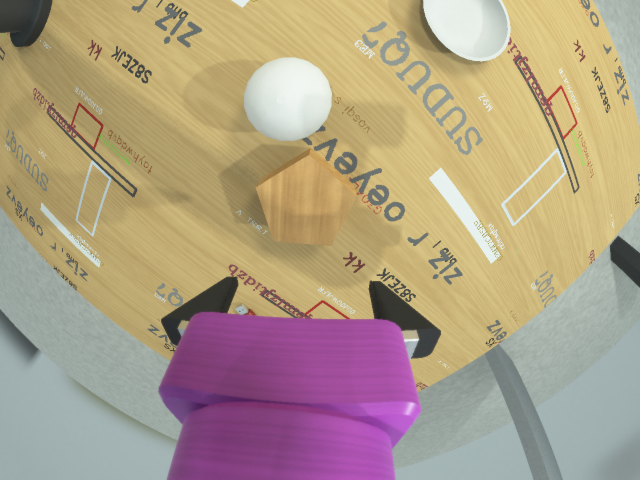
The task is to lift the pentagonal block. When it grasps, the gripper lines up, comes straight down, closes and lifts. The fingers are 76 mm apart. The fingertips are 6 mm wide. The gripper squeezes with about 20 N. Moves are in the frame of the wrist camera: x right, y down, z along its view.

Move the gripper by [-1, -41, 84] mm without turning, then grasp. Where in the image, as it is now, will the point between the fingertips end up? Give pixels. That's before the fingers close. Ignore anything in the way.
[307, 220]

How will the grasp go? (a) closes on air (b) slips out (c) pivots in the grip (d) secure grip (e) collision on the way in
d

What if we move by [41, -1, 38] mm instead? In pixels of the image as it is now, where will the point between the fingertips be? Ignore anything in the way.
[364, 273]

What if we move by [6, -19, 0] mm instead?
[312, 249]

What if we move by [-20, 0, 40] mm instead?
[278, 274]

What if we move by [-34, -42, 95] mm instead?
[272, 221]

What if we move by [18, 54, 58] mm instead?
[329, 337]

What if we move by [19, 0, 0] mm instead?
[336, 283]

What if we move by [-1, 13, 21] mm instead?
[303, 297]

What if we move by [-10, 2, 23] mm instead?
[290, 280]
